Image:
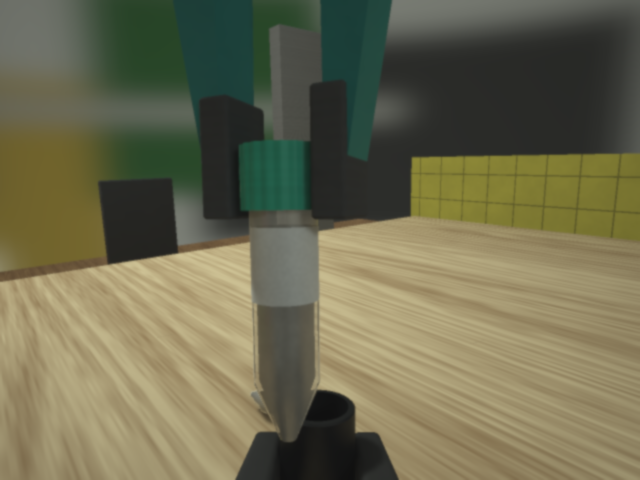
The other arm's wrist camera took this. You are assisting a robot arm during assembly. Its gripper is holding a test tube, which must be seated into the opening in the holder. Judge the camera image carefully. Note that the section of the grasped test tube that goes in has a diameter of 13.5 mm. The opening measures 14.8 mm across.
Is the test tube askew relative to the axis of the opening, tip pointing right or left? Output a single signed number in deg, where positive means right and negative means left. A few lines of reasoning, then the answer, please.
Tip at (288, 437)
50 mm back along its center line: (283, 193)
If it were straight, that would be at (288, 193)
The difference has a component of 5.0 px left
At about 5.11 px/mm, that's 5.0 / 5.11 = 1.0 mm
Its back end leans asin(1.0 / 50) = 1° that way, so its tip points right
So: 1
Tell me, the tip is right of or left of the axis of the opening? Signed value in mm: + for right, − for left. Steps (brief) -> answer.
Tip at (288, 437), opening at (317, 405)
Gap along the axis ≈ 0.2 mm
Pushed straight in, it lands at (288, 438)
Its miss has a component of 29.0 px left
Scale that way ≈ 4.49 px/mm
Offset = 29.0 / 4.49 = 6.5 mm
So: -6.5
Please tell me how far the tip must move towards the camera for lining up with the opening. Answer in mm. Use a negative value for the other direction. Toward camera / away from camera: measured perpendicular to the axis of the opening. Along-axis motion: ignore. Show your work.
Tip at (288, 437), opening at (317, 405)
Gap along the axis ≈ 0.2 mm
Pushed straight in, it lands at (288, 438)
Its miss has a component of 32.3 px closer to the camera
Scale that way ≈ 2.3 px/mm
Offset = 32.3 / 2.3 = 14.0 mm
So: -14.0
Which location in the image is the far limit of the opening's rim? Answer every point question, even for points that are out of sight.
(316, 391)
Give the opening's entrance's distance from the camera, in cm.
10.9 cm
